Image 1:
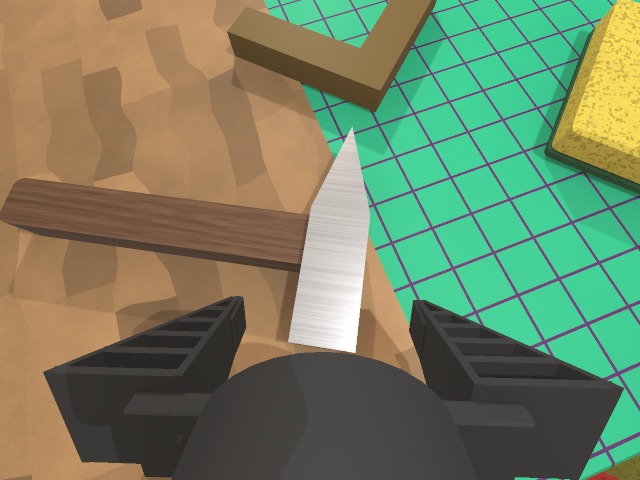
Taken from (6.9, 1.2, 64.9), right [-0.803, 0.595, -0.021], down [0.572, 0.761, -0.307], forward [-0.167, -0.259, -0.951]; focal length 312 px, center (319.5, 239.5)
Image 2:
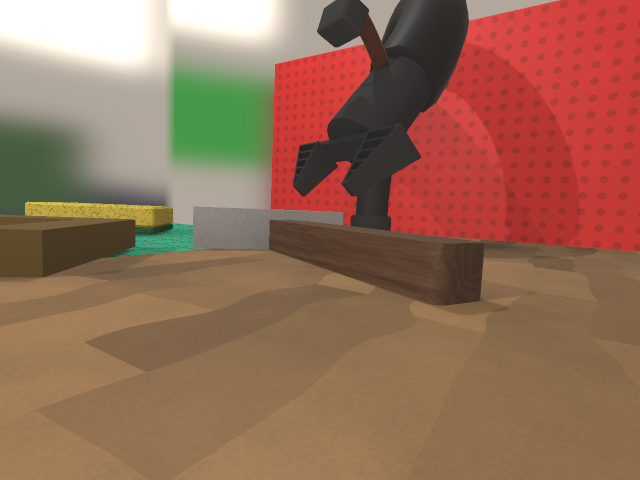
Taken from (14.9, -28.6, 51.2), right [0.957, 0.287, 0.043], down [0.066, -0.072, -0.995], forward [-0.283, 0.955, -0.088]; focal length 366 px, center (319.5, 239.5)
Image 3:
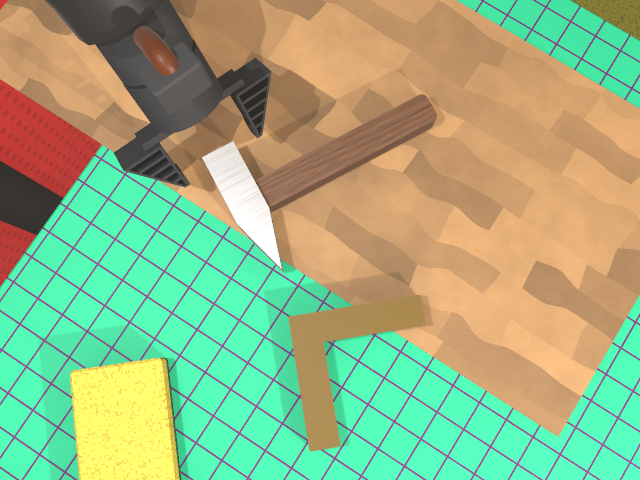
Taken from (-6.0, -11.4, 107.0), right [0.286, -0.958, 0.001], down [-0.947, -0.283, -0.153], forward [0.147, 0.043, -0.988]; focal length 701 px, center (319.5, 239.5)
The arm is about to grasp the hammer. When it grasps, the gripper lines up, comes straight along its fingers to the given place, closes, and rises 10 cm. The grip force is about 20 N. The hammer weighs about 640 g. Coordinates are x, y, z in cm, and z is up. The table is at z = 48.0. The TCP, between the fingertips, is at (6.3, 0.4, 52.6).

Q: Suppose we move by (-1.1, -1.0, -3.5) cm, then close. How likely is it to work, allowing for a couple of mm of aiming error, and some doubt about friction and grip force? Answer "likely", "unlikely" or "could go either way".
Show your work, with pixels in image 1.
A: Open fingertips: (269, 289) and (395, 291)
Their height above the table: 1.1 cm
Way in: clear.
The fingers overlap it by 2.9 cm from their tips.
Width at the pads: 3.0 cm
Once gripped, the pads press on it about 5° from head-on.
Weight: about 640 g
Center of mass: (318, 251)
The pads can hold that.
Answer: likely

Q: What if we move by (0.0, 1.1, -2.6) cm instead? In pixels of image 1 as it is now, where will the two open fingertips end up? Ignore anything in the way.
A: (271, 335) and (411, 339)

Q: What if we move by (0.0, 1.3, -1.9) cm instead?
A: (271, 339) and (419, 343)
